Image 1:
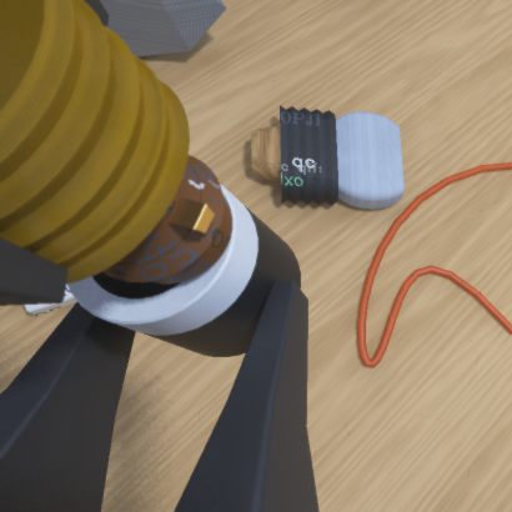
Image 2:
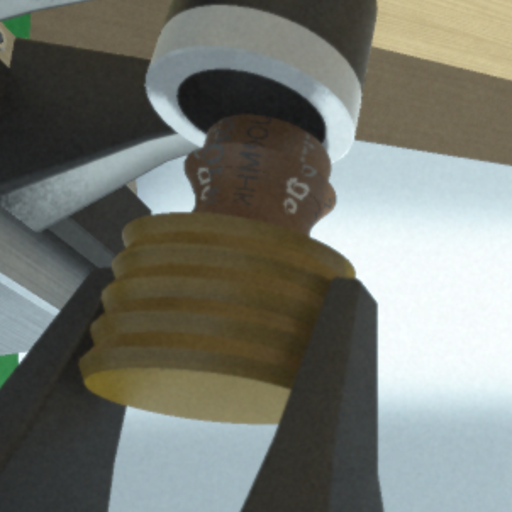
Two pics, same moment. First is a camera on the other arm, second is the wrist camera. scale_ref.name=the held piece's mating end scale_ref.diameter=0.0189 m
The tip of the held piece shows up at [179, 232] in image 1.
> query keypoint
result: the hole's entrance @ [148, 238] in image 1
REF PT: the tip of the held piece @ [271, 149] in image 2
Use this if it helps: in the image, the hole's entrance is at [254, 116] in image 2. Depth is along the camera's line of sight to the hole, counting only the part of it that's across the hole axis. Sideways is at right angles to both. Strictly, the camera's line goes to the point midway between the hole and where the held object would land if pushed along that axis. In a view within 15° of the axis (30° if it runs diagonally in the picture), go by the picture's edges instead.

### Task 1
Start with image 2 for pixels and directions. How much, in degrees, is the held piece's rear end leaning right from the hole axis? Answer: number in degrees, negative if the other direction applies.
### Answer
-0.5
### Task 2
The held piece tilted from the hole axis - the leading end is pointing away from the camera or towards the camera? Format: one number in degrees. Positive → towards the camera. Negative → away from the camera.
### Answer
0.6
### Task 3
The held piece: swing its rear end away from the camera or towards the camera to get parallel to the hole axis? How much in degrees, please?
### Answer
Towards, 0.6°
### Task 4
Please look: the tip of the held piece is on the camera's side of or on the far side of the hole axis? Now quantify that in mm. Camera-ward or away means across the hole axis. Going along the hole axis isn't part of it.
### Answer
Far side, 5 mm
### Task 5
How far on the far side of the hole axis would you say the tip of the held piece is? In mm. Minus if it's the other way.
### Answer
5
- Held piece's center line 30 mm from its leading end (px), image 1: [27, 133]
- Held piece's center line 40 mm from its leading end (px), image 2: [214, 378]
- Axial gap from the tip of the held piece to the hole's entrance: 2 mm
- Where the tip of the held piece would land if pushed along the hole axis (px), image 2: [273, 142]
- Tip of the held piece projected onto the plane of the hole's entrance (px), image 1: [185, 236]
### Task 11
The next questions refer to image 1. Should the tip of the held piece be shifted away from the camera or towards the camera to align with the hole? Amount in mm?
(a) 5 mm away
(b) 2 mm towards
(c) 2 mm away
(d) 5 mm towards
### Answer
a
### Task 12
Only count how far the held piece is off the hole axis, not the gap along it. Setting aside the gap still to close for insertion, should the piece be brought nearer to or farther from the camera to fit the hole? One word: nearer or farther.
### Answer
farther
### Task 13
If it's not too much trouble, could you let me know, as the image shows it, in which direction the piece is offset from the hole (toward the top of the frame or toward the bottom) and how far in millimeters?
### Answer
Toward the top of the frame, 4 mm
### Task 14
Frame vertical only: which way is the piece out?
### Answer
Toward the top
